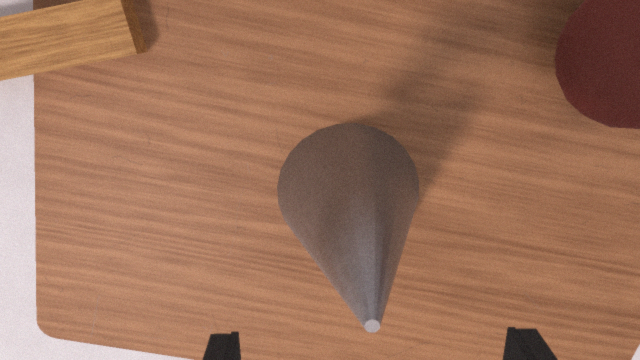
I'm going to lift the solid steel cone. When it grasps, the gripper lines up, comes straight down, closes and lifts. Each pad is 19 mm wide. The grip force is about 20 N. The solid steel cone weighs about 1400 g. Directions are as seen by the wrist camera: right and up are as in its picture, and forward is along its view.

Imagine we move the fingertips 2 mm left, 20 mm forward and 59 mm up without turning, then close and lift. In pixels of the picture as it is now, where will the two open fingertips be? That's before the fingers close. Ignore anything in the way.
(246, 163) and (475, 160)

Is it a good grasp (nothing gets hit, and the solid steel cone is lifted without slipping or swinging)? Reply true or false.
false
